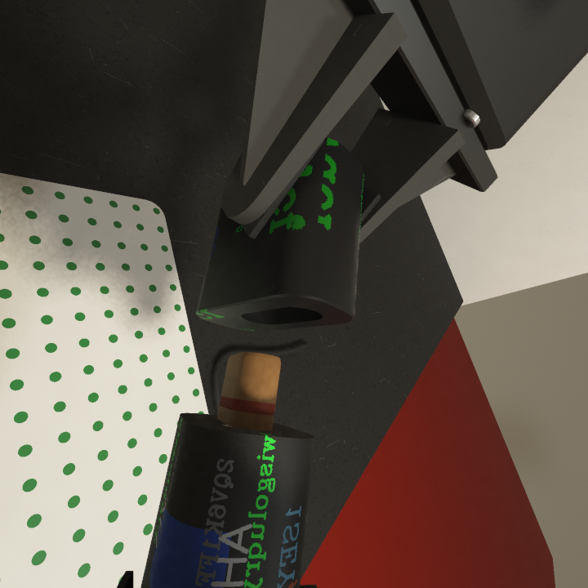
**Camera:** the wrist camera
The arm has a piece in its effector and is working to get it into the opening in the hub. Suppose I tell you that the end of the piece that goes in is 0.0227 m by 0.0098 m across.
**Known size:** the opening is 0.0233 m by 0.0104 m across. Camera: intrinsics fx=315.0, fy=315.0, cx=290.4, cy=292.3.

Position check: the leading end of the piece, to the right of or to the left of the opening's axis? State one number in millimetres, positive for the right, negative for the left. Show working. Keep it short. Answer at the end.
Tip at (253,357), opening at (279,316)
Gap along the axis ≈ 9.2 mm
Pushed straight in, it lands at (259,322)
Its miss has a component of 19.3 px to the left
Scale that way ≈ 4.04 px/mm
Offset = 19.3 / 4.04 = 4.8 mm
Final answer: -4.8

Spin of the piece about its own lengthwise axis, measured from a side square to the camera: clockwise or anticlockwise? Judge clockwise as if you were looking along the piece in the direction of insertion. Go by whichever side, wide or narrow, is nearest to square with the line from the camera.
clockwise

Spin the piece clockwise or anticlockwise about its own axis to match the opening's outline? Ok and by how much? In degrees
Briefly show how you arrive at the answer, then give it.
Across its tip, its midline runs from (235,354) to (270,360)
Matched to the opening, that would run from (238,354) to (267,360)
So it's rolled about 23° anticlockwise
Final answer: 23° clockwise

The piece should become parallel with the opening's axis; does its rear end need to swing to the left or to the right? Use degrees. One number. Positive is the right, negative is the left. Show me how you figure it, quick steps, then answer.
Tip at (253,357)
30 mm back along its center line: (230,494)
If it were straight, that would be at (230,494)
The difference has a component of 0.0 px to the left
At about 4.55 px/mm, that's 0.0 / 4.55 = 0.0 mm
Its rear end leans asin(0.0 / 30) = 0° that way
Final answer: 0

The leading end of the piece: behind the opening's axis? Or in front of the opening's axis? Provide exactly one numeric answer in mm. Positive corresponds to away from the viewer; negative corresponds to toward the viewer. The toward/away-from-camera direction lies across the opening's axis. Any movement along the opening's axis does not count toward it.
8.7

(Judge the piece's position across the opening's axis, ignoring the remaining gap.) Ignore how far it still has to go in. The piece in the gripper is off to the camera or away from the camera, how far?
Away from the camera, 8.7 mm.
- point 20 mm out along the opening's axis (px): (266,406)
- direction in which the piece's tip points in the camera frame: [0.13, -0.94, 0.32]
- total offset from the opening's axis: 9.9 mm
